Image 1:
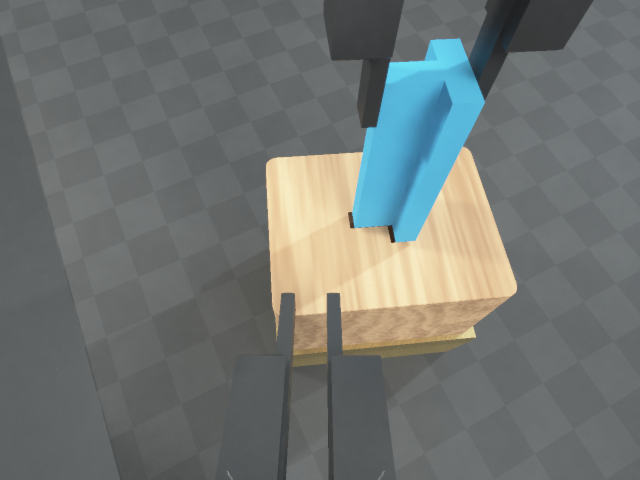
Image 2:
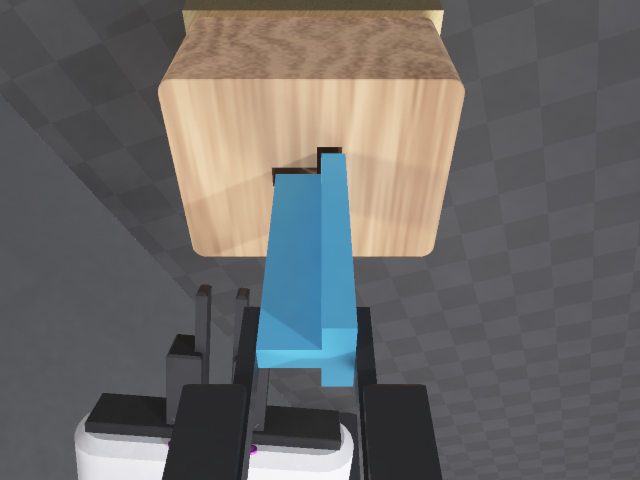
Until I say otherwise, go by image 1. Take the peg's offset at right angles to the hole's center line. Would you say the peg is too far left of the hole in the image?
No
